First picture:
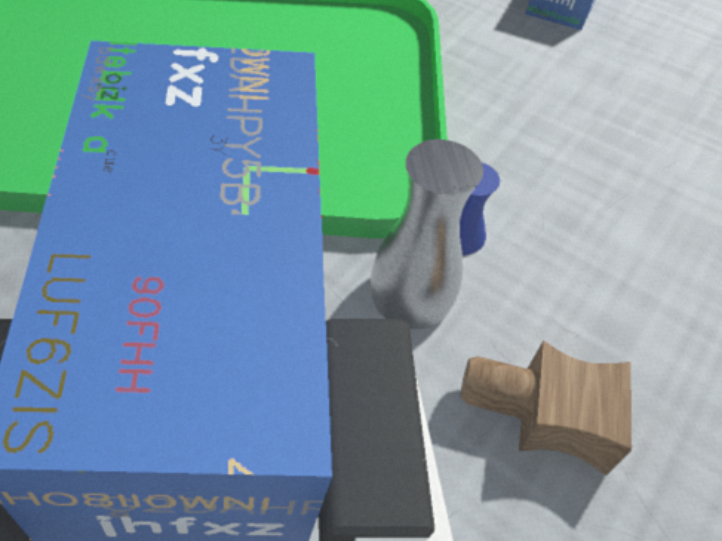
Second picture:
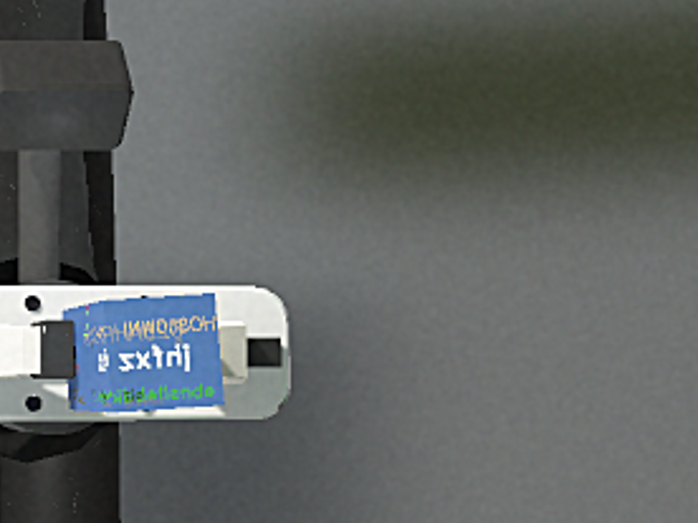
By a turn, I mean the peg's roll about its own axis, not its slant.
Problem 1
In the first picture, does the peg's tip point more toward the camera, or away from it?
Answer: Away

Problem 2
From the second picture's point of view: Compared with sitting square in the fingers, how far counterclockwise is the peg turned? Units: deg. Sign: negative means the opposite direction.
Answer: 3.7
